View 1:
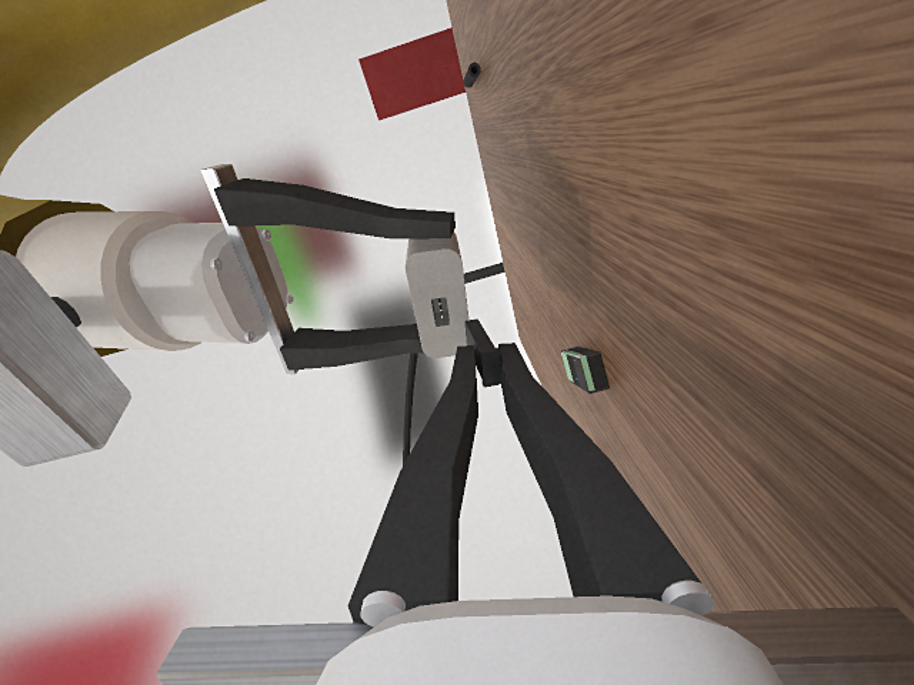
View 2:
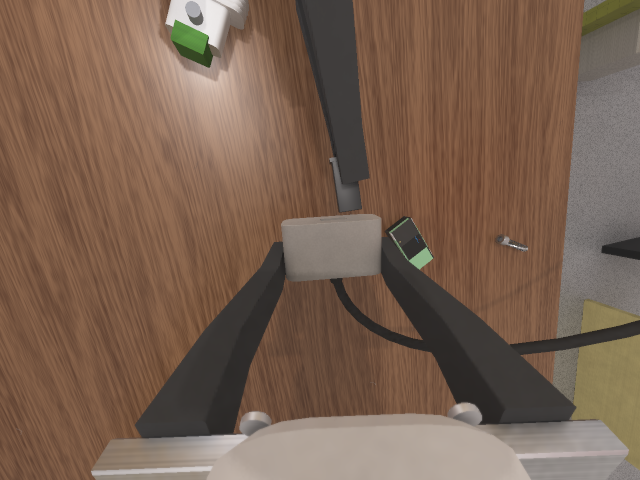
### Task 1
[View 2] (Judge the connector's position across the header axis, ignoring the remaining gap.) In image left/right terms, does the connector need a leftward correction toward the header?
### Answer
Yes
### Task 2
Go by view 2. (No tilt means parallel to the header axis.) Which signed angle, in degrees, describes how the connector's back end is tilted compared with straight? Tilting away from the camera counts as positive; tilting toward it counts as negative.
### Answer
+7°
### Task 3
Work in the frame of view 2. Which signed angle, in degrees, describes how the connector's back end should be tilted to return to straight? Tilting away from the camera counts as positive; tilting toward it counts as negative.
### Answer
-7°
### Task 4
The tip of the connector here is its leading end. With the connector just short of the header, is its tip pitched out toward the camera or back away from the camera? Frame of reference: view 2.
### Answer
Out toward the camera
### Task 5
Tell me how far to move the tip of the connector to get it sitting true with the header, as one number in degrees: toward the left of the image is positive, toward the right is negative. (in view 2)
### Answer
6°
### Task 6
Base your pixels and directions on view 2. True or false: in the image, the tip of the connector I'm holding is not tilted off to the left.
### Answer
True
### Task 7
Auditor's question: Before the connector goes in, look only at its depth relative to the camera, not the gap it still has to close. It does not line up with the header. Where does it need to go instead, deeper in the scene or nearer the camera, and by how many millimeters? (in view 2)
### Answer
Nearer the camera, 12.5 mm
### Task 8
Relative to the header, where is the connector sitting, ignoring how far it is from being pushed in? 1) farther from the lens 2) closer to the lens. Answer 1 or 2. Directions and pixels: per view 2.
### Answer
1
